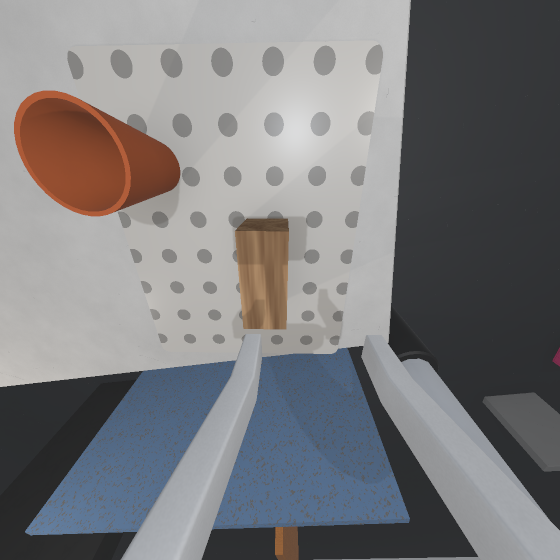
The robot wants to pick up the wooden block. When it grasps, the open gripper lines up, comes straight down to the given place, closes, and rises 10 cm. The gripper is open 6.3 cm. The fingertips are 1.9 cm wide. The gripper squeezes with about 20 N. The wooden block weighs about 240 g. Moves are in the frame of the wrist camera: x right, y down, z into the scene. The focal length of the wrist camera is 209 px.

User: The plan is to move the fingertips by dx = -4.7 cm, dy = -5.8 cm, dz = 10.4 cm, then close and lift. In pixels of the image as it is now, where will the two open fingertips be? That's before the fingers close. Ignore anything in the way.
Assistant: (228, 265) and (284, 265)

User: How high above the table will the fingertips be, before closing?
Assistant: 4.5 cm

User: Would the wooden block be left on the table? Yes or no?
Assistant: Yes

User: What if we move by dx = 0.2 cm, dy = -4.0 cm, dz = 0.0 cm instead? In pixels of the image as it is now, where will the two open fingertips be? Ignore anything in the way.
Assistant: (265, 281) and (366, 281)

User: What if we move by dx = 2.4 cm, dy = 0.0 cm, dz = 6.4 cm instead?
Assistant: (293, 324) and (361, 324)

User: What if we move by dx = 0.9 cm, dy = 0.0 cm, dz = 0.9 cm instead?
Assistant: (276, 341) and (371, 342)

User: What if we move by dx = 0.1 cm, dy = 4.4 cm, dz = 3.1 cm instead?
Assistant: (266, 389) and (348, 390)

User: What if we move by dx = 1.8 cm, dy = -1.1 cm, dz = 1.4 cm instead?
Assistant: (290, 323) and (382, 324)

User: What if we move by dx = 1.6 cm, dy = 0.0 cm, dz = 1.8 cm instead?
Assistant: (286, 337) and (375, 338)

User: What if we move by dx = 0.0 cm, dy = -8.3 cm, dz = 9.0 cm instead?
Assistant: (269, 240) and (329, 240)

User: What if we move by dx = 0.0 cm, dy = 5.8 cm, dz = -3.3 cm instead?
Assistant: (255, 491) and (391, 495)
